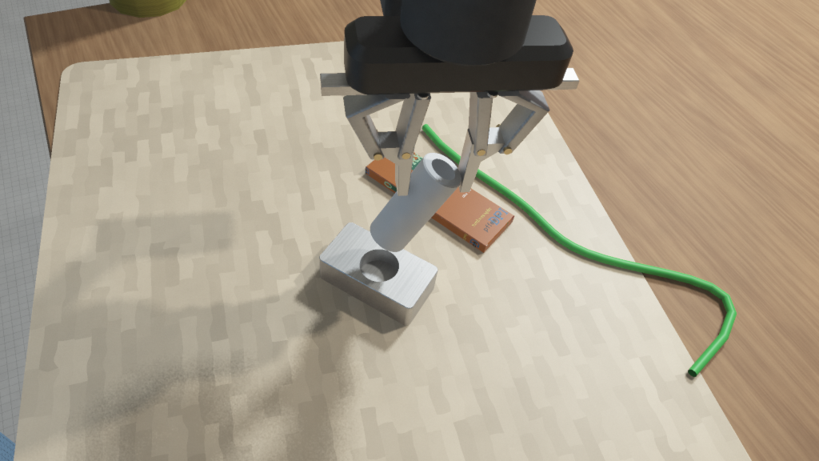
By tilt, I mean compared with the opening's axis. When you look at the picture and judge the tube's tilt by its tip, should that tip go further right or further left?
The tip should go further right.
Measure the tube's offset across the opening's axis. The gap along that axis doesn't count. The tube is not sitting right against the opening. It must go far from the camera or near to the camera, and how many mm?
Near to the camera, by 6 mm.
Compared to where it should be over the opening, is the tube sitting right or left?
right
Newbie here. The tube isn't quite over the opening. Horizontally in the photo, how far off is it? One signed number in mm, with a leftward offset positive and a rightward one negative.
-4 mm
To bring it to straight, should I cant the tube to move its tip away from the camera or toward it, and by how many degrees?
Tip away from the camera, 6°
